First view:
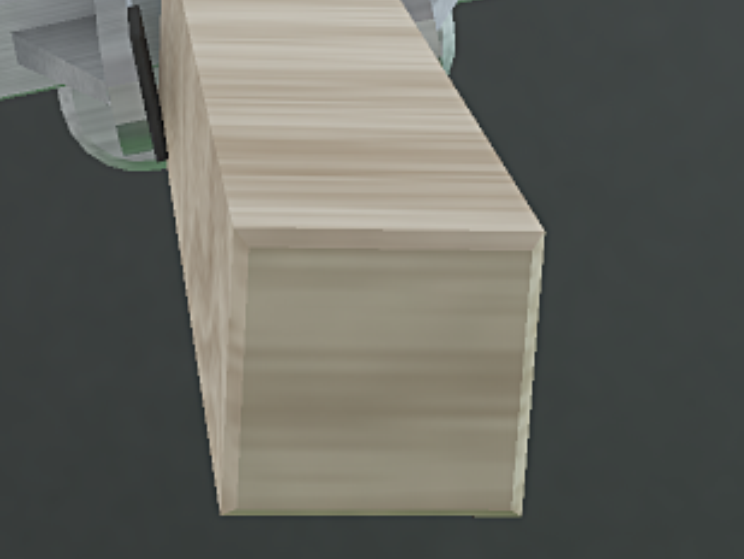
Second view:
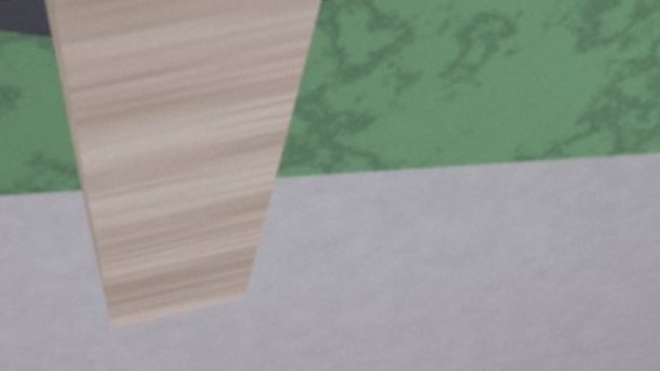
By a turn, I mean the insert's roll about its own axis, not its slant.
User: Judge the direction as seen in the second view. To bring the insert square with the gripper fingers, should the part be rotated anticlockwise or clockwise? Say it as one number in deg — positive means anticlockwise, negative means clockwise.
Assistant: -14

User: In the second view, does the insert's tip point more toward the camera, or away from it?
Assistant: away

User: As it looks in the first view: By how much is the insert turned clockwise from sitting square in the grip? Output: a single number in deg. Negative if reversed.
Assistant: 14
